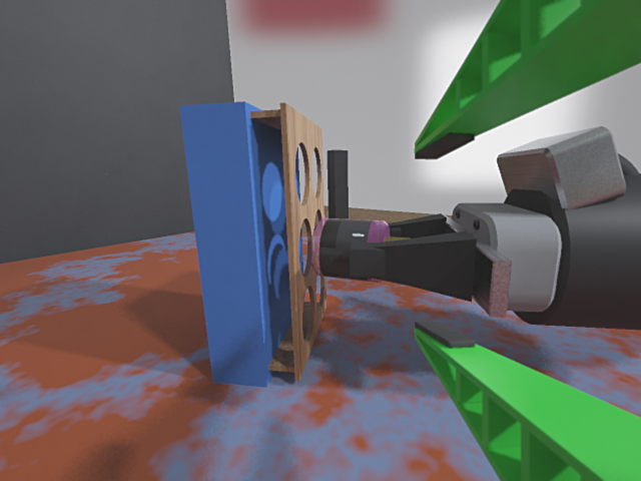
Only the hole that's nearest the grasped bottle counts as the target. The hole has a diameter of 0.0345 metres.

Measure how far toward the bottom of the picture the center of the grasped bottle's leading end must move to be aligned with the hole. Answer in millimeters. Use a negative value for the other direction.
0.8

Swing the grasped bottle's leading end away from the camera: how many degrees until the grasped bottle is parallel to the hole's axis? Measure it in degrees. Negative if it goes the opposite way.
-9

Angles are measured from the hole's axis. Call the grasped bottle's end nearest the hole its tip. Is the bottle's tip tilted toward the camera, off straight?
No.

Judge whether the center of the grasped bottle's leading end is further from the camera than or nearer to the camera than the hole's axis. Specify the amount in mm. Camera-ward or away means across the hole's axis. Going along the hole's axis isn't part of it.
Can't tell exactly from this view: probably between 7.0 mm nearer and 5.0 mm further. I'd look again from closer, or from another side.

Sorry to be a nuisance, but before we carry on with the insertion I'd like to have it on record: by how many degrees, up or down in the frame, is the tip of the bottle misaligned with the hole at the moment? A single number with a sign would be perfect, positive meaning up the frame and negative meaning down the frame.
+4°

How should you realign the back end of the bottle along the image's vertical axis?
Tilt it up
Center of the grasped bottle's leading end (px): (319, 246)
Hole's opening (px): (306, 247)
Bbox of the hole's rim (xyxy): [299, 218, 312, 277]
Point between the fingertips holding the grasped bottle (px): (353, 247)
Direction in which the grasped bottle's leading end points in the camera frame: [-0.94, -0.07, 0.33]
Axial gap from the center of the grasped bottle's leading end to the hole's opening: 7.5 mm
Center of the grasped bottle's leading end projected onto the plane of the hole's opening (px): (306, 246)
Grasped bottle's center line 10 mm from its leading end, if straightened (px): (336, 247)
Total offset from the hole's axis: 1.6 mm
